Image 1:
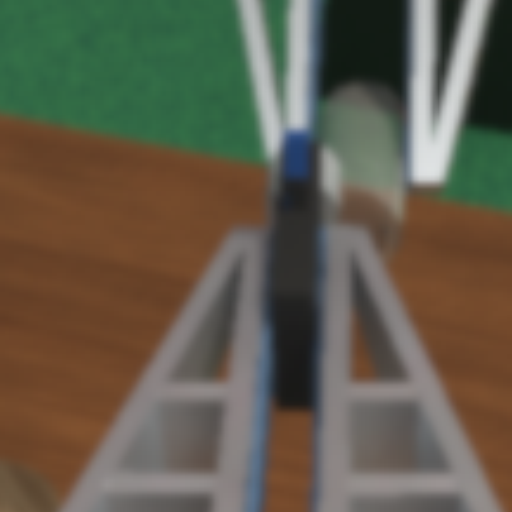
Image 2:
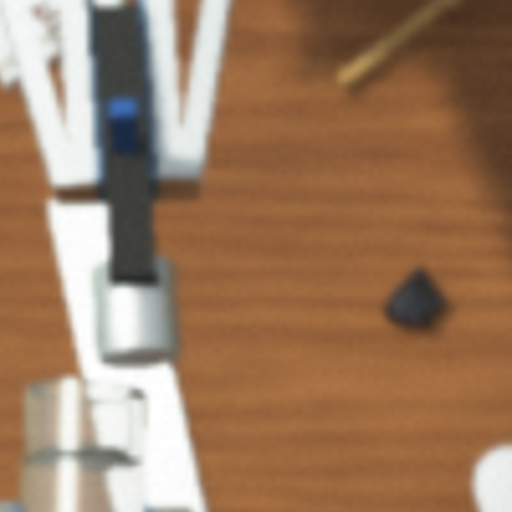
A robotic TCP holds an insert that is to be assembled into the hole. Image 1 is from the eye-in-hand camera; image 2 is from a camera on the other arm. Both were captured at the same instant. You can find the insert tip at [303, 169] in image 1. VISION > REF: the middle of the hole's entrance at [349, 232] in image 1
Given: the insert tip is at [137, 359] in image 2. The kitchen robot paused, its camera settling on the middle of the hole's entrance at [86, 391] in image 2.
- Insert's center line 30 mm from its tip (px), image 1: [295, 341]
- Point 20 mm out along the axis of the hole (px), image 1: [334, 335]
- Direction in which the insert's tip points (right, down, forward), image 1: [0.02, -0.46, 0.89]
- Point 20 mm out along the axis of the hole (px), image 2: [91, 188]
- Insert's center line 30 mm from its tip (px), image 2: [119, 55]
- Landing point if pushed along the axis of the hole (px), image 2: [137, 373]
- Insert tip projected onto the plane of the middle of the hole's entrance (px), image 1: [305, 164]

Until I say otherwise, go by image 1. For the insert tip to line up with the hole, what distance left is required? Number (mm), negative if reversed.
-6.3

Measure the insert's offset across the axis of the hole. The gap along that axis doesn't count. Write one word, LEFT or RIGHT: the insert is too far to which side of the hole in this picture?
LEFT

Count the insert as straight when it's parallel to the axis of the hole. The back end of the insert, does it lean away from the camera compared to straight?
Yes

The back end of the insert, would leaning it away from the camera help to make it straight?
No

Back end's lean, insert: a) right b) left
a

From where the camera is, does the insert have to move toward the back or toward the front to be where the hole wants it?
back

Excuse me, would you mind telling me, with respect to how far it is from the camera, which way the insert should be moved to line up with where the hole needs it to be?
Farther from the camera

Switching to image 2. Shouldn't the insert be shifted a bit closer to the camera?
No

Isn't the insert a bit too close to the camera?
Yes
